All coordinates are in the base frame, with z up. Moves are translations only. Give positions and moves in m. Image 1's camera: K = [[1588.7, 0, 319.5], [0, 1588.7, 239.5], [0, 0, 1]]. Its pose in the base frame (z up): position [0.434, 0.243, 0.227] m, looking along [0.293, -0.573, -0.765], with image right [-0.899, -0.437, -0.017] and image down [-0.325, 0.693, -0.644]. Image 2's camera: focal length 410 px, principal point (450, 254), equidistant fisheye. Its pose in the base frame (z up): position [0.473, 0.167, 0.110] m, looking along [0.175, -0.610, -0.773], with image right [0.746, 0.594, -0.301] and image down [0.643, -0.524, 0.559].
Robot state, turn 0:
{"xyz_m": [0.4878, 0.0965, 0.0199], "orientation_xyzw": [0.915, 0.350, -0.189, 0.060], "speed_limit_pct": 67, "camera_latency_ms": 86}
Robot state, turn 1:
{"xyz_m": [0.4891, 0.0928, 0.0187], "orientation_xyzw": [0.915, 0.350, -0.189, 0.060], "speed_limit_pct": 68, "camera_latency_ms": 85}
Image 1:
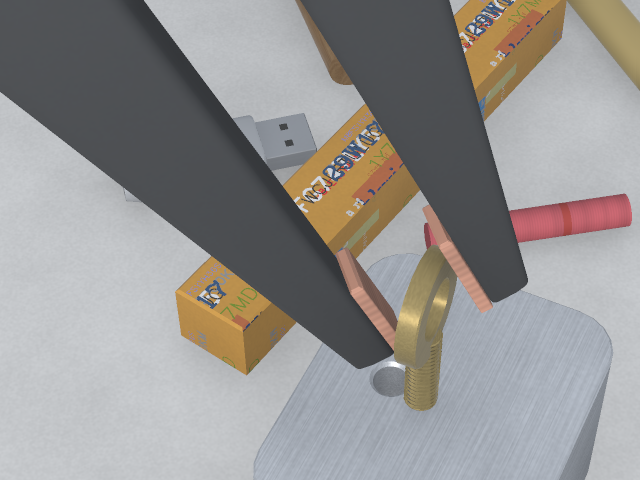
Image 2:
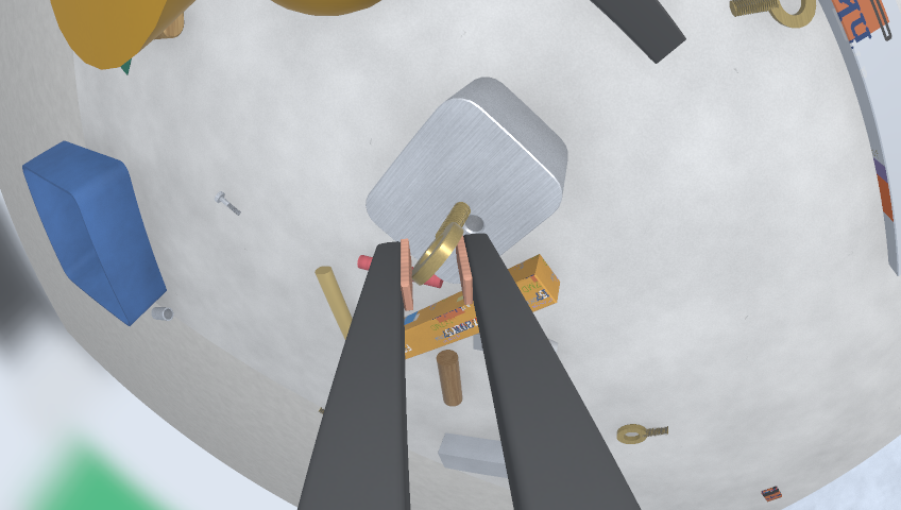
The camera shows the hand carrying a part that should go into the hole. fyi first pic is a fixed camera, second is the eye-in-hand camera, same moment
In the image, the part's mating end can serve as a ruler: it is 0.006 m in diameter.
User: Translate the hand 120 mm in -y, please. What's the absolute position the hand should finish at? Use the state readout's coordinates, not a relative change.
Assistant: [0.4891, -0.0272, 0.0187]
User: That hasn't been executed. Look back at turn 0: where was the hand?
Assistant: [0.4878, 0.0965, 0.0199]
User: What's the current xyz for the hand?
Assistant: [0.4891, 0.0928, 0.0187]
